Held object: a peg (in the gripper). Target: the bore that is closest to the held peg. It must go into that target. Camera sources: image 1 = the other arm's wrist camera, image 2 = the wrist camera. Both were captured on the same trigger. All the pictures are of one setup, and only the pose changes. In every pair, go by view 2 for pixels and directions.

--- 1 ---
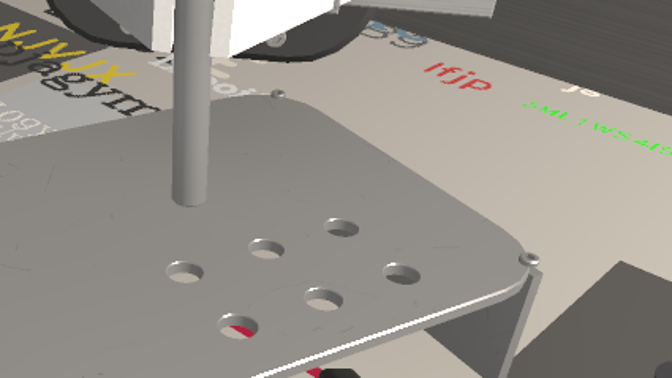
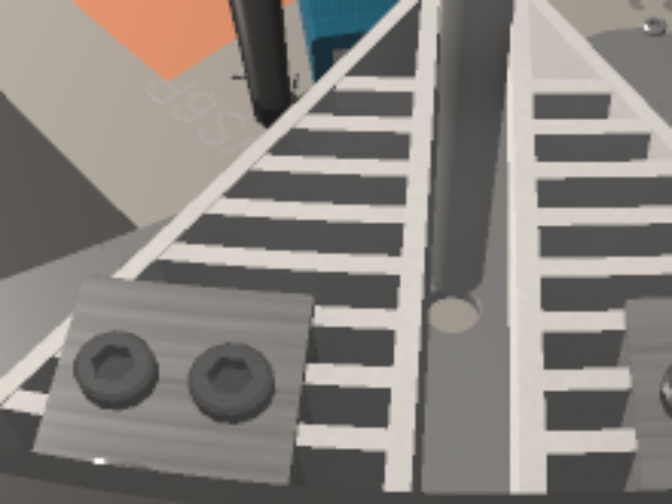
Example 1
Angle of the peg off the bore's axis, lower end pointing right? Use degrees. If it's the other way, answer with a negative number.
-1.9
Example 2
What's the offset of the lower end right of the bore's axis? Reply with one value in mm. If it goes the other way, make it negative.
0
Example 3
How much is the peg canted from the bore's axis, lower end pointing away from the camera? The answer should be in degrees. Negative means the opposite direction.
-0.6
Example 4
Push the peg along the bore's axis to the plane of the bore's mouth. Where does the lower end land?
(453, 335)

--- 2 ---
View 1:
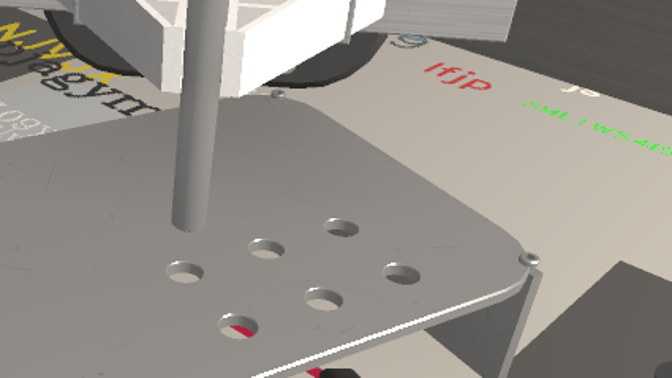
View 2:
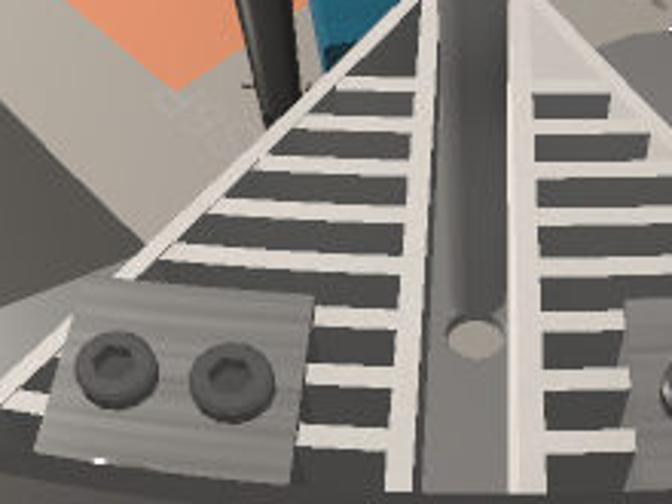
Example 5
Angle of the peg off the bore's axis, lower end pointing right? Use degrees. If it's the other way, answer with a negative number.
1.5
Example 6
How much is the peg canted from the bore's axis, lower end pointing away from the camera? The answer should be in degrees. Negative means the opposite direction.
-7.1
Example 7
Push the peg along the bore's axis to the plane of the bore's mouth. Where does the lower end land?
(475, 343)

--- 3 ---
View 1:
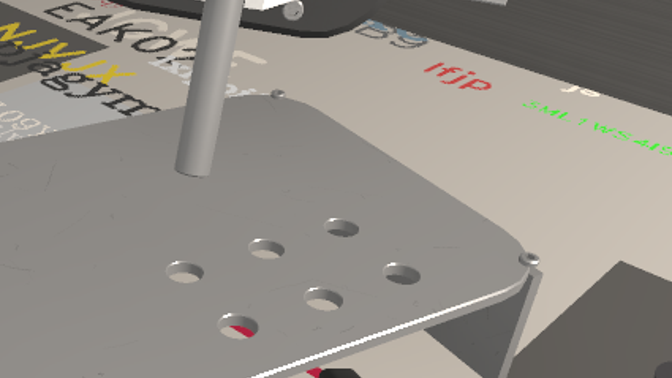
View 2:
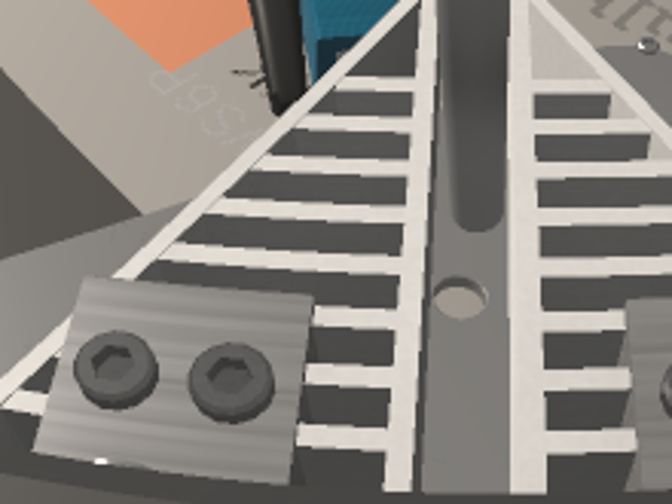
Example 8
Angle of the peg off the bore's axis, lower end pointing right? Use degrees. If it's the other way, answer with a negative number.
4.4
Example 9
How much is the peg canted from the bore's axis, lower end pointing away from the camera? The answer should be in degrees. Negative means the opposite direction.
16.9
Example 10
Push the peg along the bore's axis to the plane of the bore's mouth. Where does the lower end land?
(459, 304)

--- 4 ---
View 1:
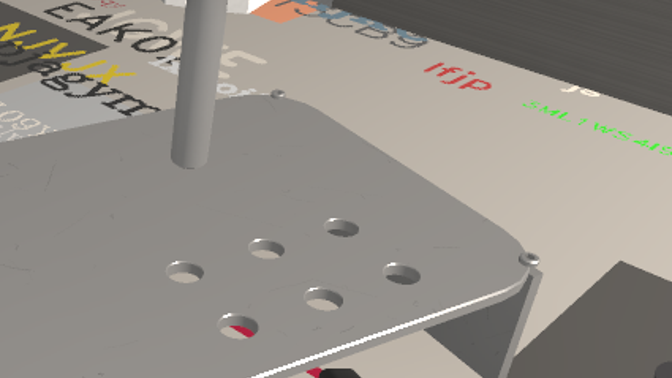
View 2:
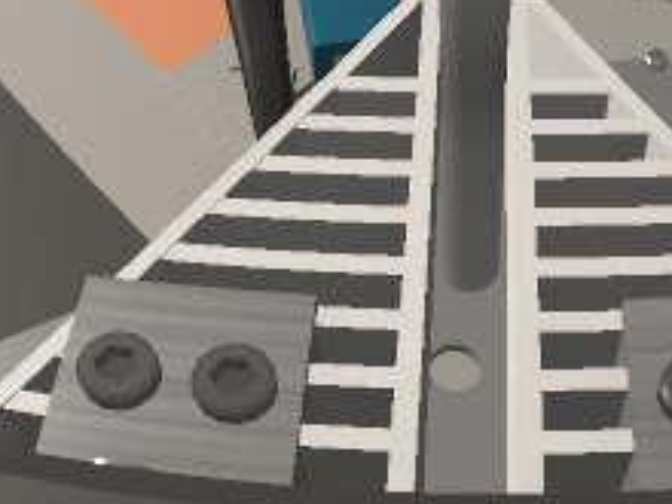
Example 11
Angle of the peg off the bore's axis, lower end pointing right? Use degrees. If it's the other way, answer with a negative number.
3.6
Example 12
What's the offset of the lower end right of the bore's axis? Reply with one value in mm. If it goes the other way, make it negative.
0
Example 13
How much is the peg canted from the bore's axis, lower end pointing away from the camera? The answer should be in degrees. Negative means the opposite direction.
-7.6
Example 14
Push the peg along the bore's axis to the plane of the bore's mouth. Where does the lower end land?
(459, 352)
